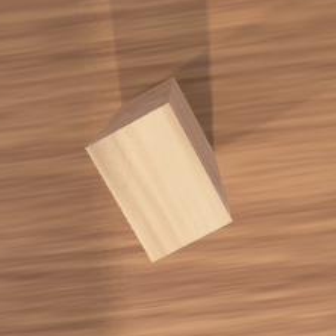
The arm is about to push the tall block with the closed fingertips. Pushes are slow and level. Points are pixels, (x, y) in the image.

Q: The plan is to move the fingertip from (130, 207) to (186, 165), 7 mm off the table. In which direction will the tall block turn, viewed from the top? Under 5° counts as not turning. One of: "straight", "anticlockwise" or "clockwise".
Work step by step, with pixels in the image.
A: In the image, it goes mostly right.
The center of mass is at (165, 150). Projected to the push's height, it's at (168, 131).
The push's line passes below the center of mass.
Pushing right, below the center of mass, turns it counterclockwise.
Answer: anticlockwise
